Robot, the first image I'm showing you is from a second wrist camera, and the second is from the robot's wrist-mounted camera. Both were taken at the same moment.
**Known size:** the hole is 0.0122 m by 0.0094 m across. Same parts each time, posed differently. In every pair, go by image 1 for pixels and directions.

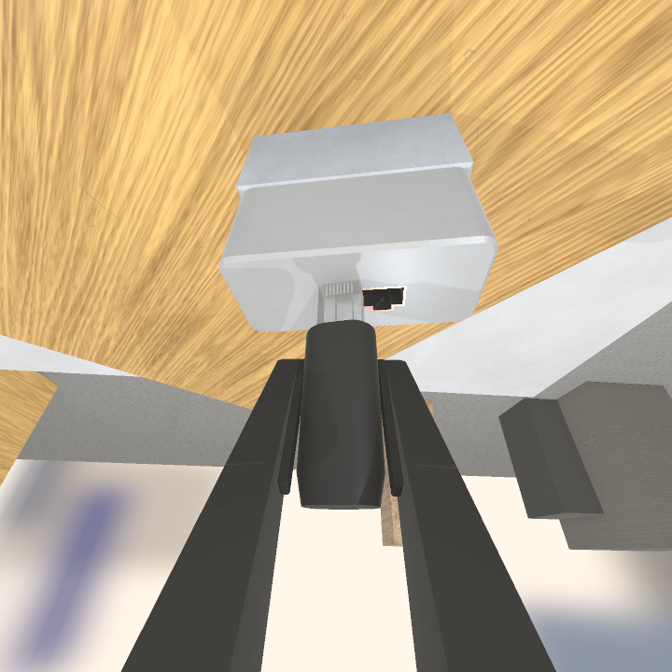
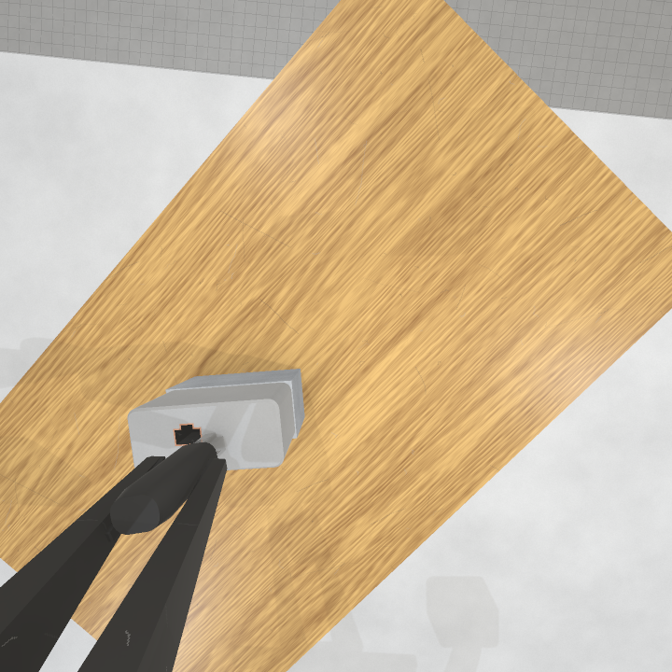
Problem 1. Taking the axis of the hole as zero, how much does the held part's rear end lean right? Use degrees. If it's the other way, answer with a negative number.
0

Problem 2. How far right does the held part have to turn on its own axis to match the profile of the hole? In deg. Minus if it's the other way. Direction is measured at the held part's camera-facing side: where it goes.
5

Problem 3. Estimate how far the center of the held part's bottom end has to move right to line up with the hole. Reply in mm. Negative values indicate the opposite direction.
11.7
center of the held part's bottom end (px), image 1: (341, 290)

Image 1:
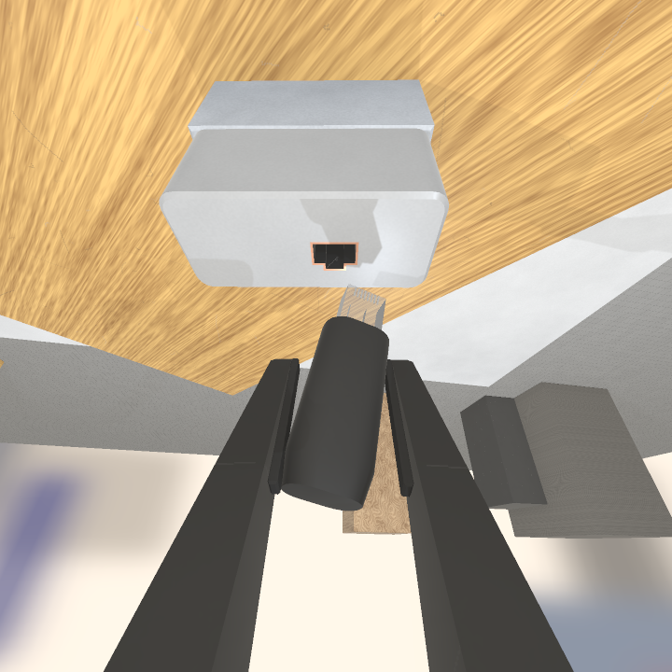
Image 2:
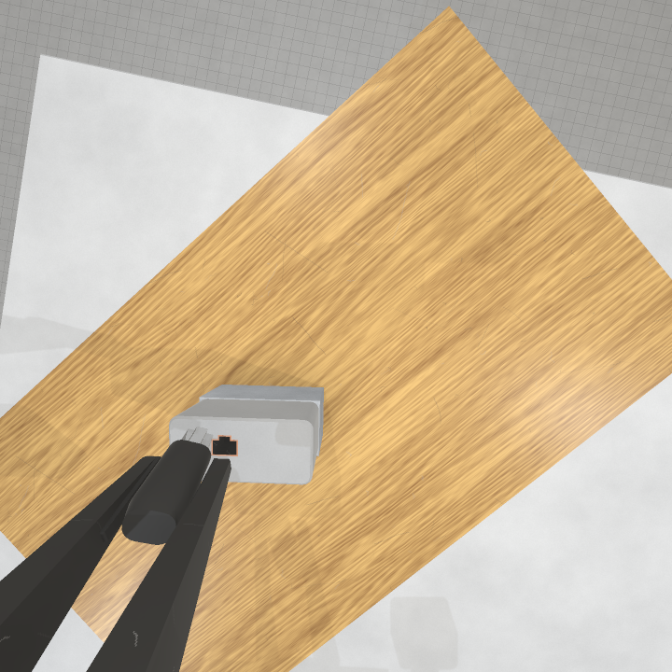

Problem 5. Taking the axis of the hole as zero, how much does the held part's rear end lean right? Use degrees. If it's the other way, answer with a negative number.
-10

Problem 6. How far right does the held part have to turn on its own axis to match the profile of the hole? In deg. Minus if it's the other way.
-19

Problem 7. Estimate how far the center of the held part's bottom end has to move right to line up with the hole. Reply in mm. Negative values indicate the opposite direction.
-8.2
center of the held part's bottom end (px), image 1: (363, 298)

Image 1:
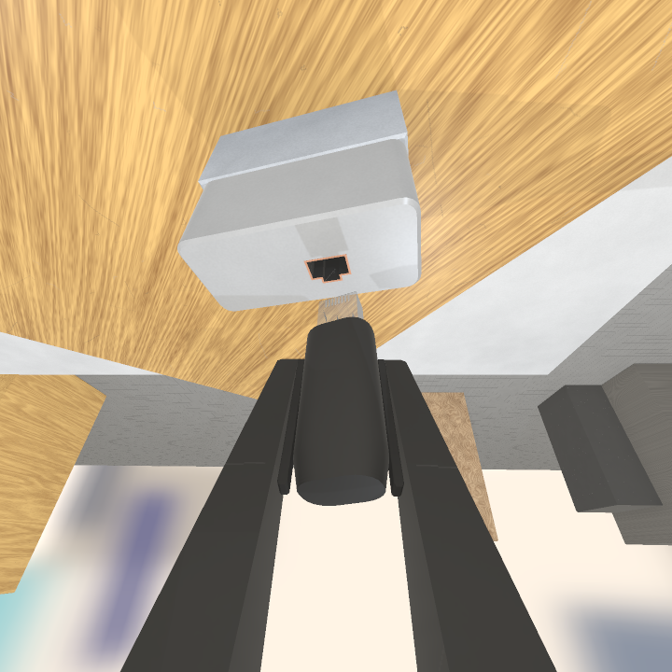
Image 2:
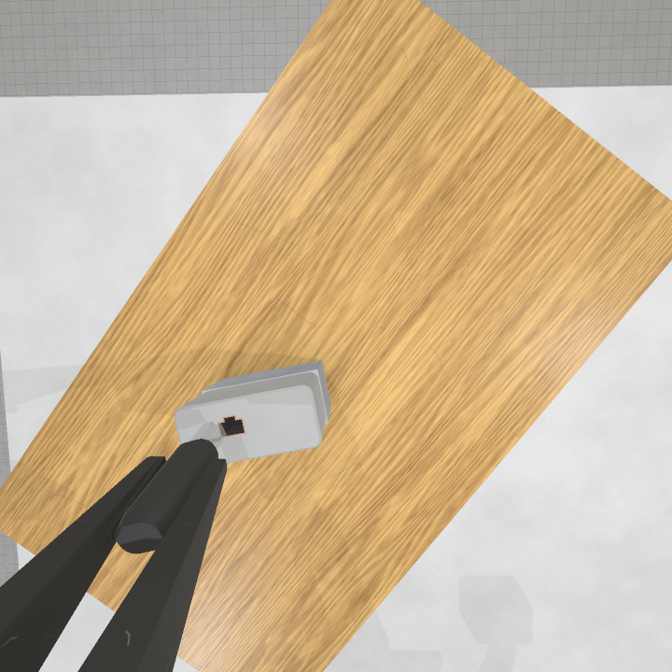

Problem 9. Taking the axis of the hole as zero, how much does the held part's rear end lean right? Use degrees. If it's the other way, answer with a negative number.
0

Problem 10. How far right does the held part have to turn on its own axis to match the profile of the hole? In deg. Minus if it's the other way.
7

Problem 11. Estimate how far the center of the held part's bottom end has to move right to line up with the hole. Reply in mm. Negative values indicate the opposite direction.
-4.3
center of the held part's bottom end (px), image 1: (341, 304)

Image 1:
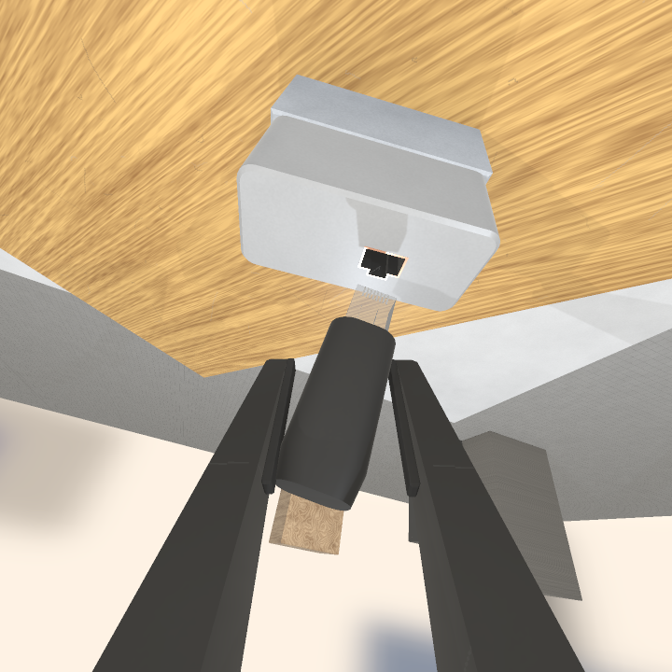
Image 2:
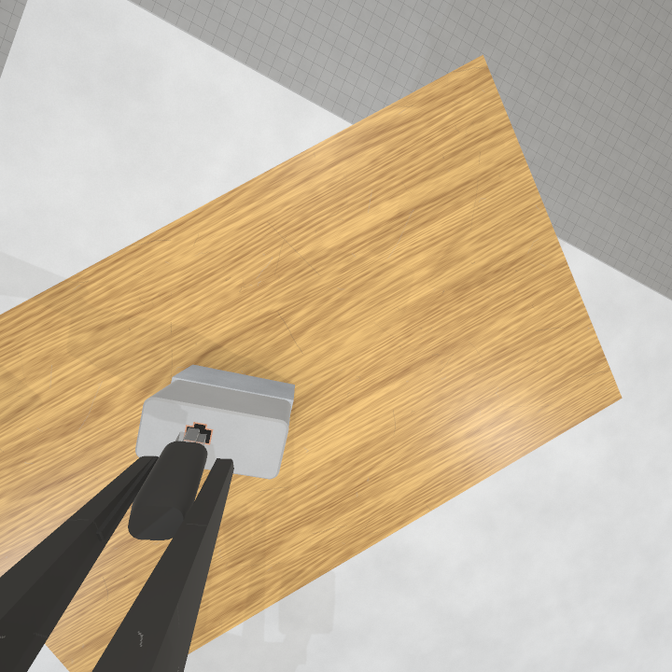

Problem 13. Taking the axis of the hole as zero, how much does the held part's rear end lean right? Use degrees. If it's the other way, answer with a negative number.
-8

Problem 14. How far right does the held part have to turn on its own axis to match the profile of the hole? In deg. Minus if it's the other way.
0

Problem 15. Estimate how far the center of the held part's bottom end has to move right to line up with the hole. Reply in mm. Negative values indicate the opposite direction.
1.4
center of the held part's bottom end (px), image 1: (373, 298)

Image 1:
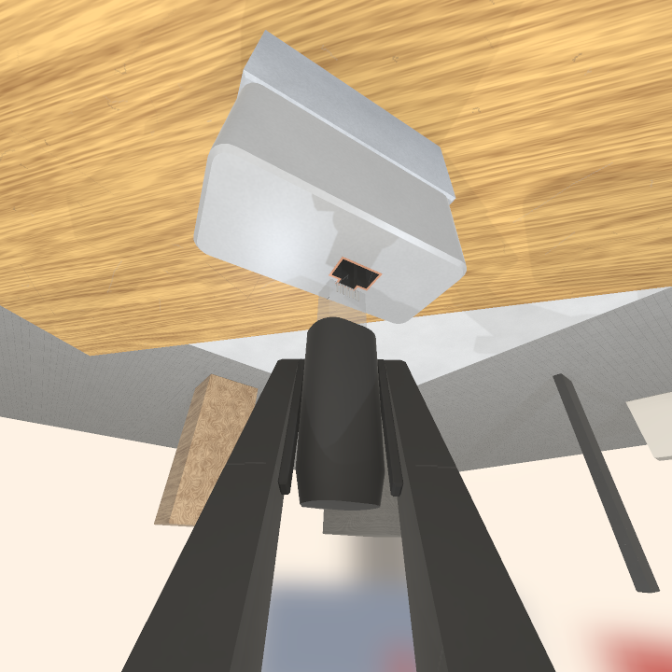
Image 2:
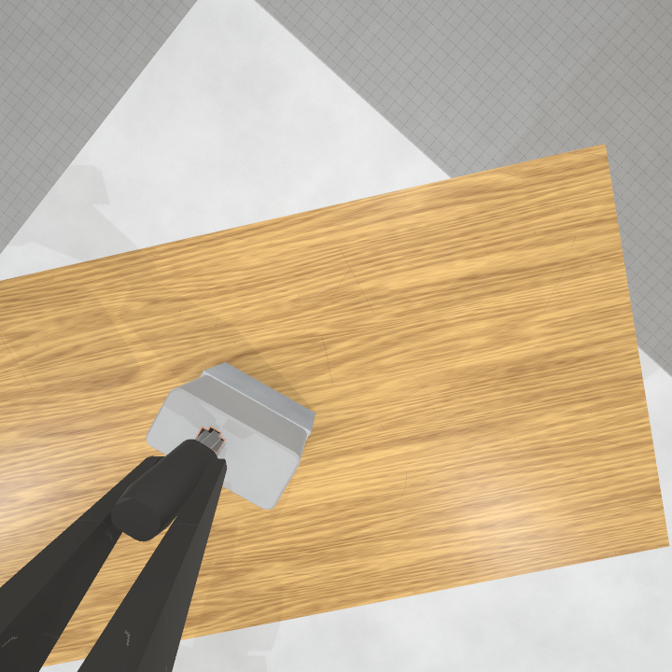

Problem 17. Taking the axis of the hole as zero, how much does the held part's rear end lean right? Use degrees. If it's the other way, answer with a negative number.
1

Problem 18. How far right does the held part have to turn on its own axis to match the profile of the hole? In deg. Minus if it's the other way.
-3

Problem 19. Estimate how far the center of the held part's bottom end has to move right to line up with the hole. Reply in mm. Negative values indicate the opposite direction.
3.8
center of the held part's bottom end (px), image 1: (342, 292)
